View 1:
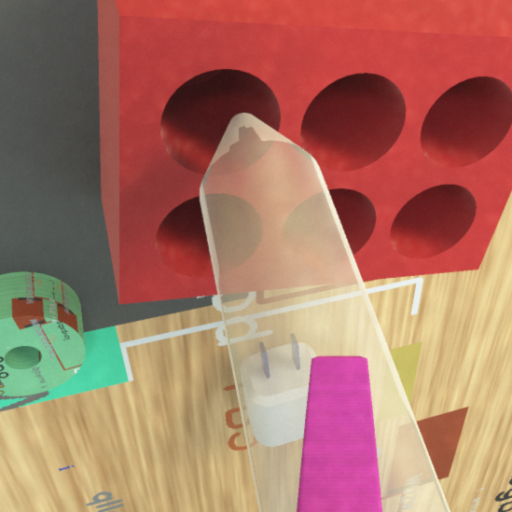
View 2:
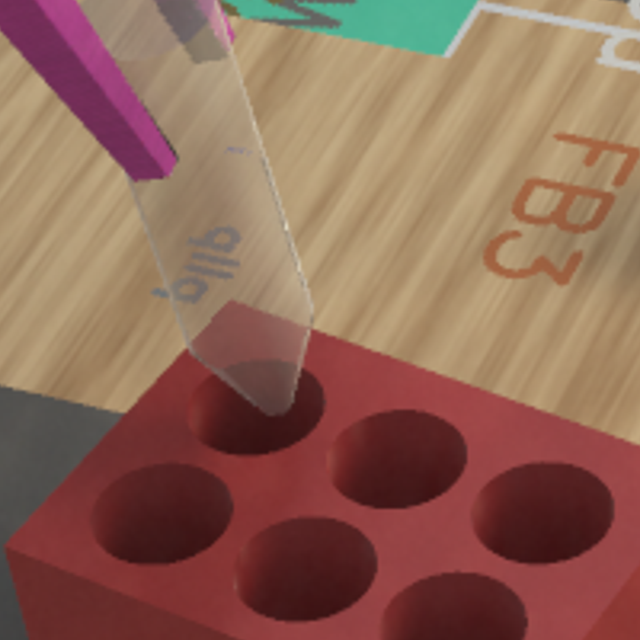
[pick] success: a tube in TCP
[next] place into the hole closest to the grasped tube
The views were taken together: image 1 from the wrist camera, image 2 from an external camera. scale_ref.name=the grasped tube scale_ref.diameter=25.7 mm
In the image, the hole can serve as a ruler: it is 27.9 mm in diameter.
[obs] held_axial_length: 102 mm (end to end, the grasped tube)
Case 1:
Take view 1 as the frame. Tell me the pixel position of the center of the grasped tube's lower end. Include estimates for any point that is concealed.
[243, 124]
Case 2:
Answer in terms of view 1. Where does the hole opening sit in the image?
[222, 125]
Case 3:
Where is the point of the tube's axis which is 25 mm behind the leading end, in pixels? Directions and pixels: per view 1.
[263, 196]
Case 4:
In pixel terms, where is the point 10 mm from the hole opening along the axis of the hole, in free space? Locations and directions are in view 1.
[232, 148]
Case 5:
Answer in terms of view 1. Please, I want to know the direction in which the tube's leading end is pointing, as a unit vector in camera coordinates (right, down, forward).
[-0.26, -0.71, 0.66]
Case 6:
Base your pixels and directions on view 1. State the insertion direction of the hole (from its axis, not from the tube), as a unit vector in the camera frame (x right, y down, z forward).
[-0.34, -0.64, 0.69]
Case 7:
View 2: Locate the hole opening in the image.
[256, 407]
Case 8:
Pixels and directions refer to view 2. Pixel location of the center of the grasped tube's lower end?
[276, 403]
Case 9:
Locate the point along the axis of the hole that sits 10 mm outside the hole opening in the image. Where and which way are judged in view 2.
[249, 370]
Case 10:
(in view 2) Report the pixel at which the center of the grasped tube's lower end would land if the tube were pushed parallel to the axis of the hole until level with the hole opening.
[277, 410]
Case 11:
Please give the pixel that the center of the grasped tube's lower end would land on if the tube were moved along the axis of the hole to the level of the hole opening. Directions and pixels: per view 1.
[241, 120]
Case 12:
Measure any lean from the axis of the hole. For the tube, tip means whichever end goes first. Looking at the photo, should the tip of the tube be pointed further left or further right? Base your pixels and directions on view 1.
It should be pointed further left.
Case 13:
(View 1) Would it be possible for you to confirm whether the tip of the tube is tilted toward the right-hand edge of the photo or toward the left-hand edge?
It is tilted toward the right-hand edge.
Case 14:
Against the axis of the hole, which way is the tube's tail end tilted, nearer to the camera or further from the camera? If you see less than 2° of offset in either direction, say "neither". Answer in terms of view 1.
Further
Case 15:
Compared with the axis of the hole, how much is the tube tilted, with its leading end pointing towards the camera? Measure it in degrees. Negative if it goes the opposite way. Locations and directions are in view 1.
+3
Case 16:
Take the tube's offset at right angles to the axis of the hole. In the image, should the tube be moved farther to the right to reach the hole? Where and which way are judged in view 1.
No
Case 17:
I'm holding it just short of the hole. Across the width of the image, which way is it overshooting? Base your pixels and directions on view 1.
To the right.
